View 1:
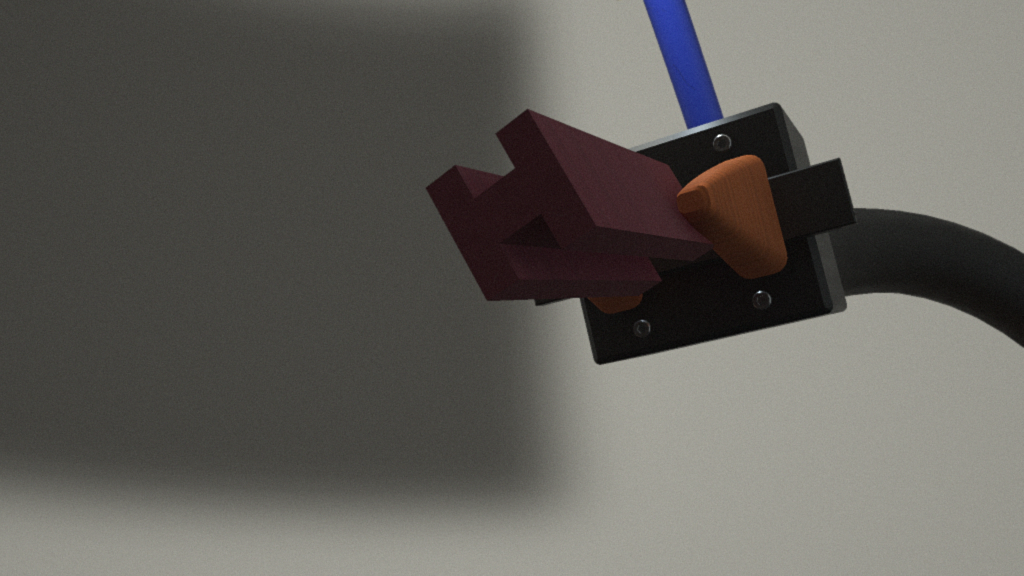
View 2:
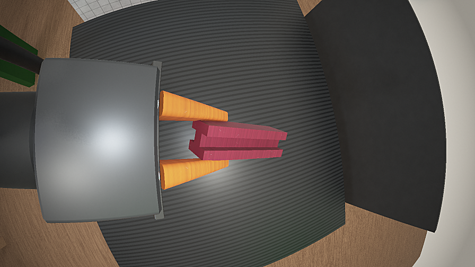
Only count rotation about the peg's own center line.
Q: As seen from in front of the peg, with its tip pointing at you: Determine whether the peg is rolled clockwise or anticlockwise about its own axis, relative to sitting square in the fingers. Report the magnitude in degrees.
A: anticlockwise, 17.7°
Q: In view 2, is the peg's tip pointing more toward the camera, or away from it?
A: away
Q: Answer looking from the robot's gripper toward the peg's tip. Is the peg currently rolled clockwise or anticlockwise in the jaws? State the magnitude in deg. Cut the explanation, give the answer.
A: clockwise, 17.7°
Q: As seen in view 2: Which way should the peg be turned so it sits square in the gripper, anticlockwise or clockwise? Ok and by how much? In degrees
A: anticlockwise, 17.7°
